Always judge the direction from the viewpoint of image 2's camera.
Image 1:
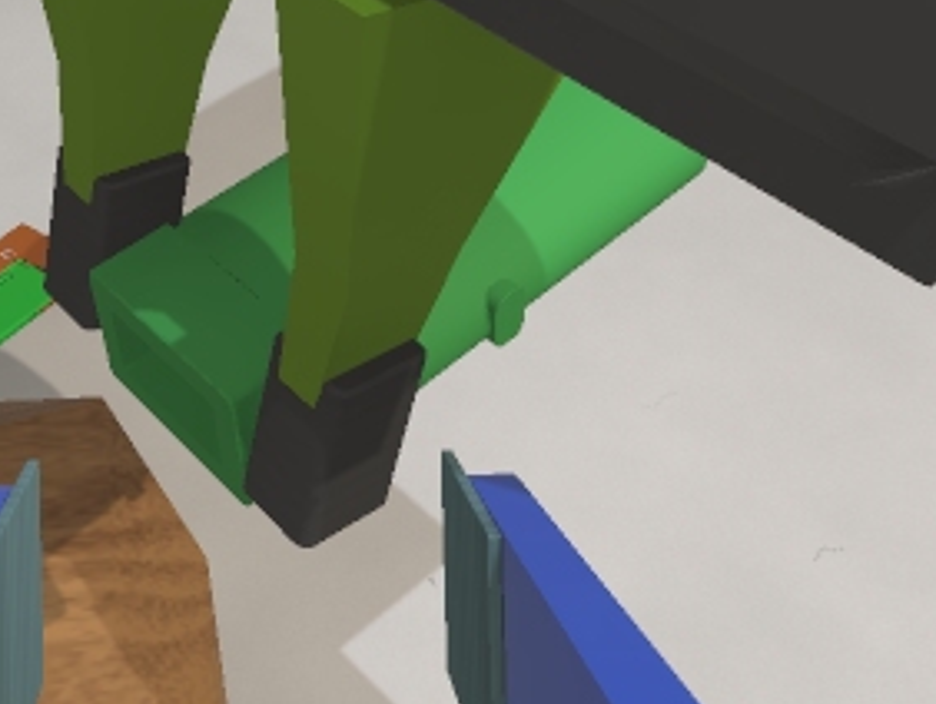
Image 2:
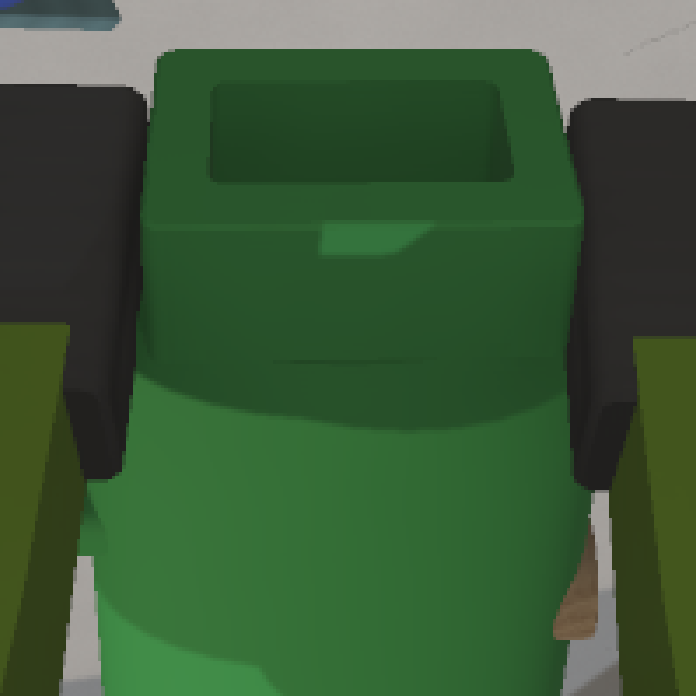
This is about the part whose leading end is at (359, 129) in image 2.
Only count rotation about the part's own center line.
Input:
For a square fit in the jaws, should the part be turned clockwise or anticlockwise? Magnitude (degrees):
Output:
4° clockwise
